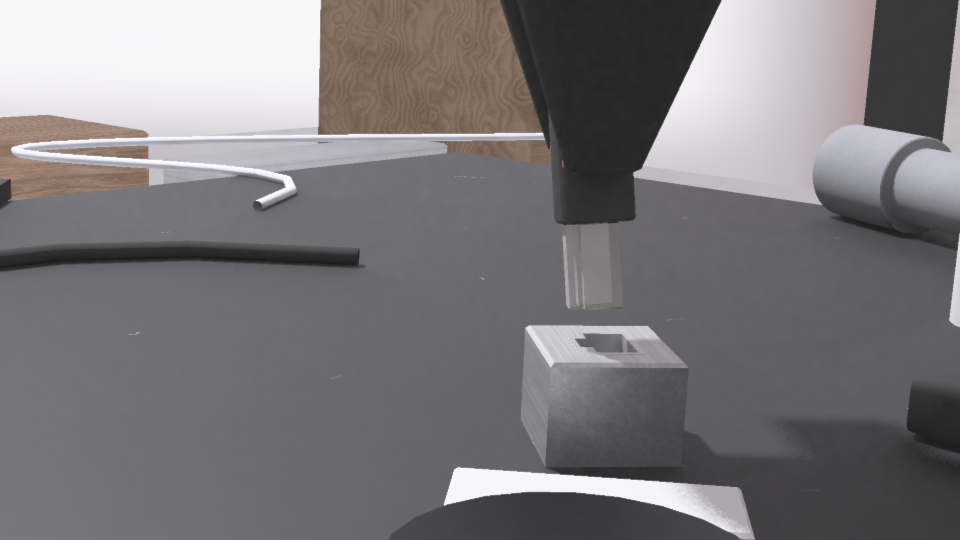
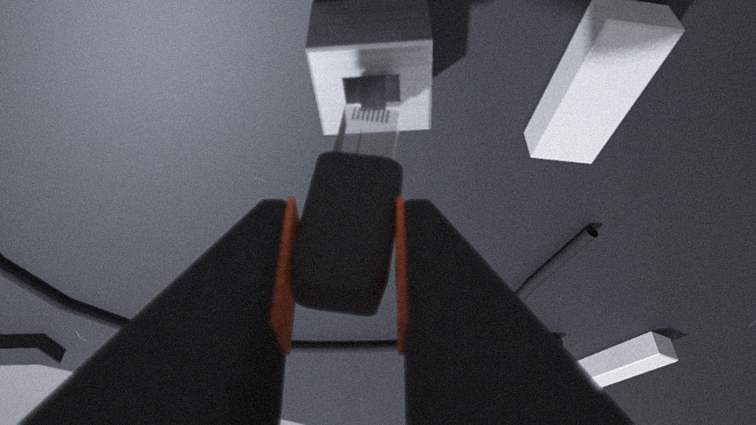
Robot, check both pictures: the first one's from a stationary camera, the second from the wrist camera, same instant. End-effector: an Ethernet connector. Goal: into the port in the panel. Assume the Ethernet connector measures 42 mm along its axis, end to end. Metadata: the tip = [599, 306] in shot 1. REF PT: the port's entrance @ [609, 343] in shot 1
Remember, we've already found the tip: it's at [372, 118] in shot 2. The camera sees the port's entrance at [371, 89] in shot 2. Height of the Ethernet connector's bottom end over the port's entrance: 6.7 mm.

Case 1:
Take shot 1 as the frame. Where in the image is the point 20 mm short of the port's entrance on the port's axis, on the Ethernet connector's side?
[616, 232]
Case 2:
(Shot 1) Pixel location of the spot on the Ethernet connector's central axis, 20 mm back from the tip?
[592, 193]
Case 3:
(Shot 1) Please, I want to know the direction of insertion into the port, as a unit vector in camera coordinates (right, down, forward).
[-0.04, 0.98, 0.21]
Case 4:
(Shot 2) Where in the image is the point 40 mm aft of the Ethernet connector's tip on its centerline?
[336, 289]
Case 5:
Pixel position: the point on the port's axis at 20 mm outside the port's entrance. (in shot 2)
[371, 154]
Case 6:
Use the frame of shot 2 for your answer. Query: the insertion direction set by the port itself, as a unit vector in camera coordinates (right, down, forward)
[0.00, -0.79, 0.62]
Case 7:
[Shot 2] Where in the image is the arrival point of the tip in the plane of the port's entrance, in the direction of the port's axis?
[372, 98]
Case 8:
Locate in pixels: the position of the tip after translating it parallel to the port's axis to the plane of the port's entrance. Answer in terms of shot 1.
[596, 343]
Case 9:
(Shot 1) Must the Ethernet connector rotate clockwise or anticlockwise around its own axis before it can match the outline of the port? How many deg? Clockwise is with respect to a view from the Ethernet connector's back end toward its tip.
anticlockwise, 4.1°
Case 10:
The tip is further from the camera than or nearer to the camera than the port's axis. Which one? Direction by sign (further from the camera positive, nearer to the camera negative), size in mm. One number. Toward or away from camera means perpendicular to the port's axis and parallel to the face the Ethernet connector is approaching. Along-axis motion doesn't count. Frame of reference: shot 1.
-0.6
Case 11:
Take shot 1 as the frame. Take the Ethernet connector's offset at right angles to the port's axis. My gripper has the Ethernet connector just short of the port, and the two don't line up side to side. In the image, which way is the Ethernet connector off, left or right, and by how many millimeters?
Left, 2.3 mm
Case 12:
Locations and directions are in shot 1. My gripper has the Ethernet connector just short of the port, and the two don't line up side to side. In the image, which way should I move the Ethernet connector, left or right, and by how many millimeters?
Right, 2.3 mm
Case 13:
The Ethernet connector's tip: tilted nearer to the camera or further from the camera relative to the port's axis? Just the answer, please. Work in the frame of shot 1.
nearer
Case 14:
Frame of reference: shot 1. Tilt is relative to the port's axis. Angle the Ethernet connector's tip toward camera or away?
away
